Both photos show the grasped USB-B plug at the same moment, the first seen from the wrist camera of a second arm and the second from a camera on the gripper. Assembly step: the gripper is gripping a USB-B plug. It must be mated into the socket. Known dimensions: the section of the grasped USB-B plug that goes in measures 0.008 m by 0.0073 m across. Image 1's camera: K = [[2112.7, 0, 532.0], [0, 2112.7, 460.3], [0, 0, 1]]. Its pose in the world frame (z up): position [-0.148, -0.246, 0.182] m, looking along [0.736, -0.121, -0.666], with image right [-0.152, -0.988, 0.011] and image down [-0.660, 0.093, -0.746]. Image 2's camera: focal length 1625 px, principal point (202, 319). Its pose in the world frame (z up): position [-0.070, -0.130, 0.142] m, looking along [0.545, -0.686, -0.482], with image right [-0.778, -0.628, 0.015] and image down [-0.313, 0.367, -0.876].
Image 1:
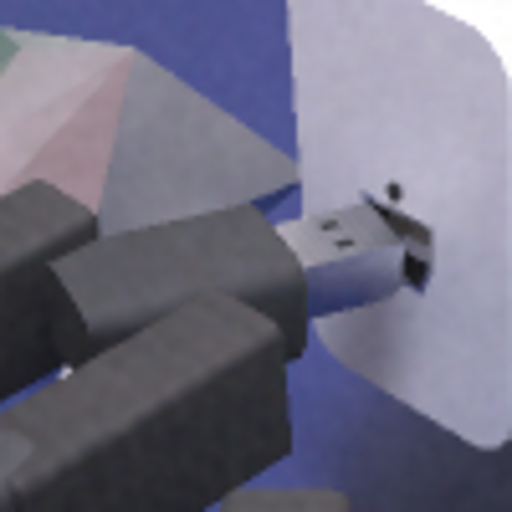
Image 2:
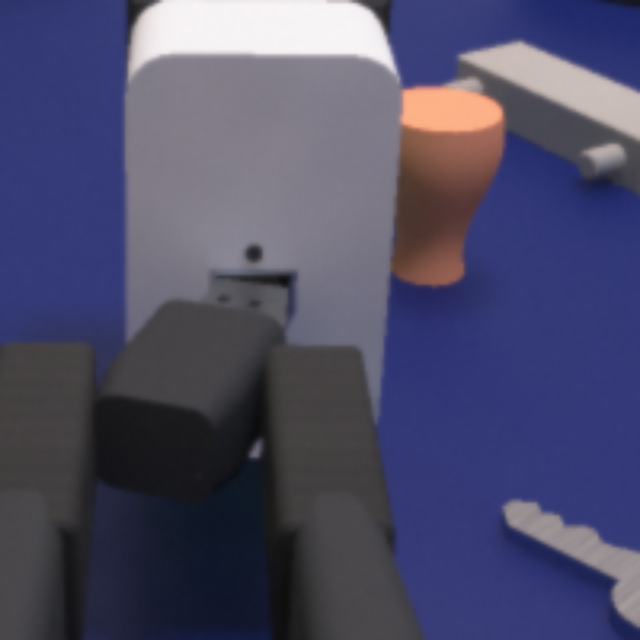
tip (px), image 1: (387, 252)
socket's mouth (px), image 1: (397, 245)
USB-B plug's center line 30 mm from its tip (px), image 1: (104, 323)
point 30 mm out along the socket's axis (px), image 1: (172, 384)
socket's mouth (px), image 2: (252, 305)
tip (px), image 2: (252, 311)
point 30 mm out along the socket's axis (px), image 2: (262, 451)
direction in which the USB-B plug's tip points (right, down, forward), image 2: [0.31, -0.39, 0.87]
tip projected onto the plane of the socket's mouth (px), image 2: (252, 305)
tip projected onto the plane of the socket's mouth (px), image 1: (398, 245)
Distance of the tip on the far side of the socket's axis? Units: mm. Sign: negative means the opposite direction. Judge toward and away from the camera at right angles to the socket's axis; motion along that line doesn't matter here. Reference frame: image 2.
0
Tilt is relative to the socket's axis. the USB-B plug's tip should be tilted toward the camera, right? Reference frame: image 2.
yes
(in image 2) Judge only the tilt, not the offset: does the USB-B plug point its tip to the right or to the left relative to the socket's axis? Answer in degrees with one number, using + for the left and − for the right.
-18
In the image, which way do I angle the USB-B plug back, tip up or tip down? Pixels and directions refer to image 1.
Tip up
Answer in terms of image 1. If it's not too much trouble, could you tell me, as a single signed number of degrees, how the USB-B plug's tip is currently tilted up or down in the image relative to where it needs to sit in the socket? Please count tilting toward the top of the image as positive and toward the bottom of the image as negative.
-16°
